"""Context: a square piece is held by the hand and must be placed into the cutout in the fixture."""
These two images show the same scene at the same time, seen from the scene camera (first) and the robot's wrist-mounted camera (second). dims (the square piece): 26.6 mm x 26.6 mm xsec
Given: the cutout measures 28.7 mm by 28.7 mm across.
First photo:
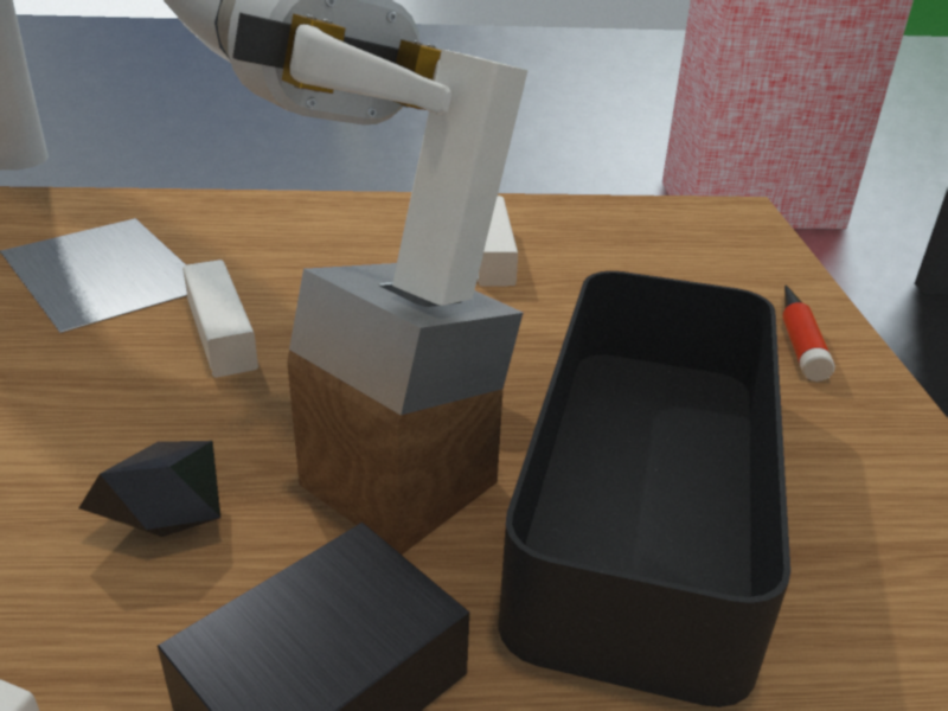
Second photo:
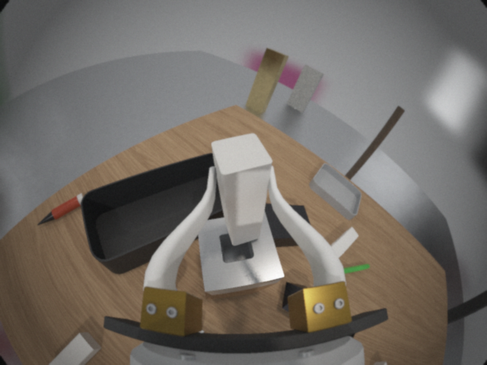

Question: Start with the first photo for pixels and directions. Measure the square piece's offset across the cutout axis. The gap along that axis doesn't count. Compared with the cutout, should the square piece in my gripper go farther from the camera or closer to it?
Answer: It should go farther from the camera.
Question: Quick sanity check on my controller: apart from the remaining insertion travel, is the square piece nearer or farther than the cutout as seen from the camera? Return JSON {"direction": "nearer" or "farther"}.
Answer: {"direction": "nearer"}
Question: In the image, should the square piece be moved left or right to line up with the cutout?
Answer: Left
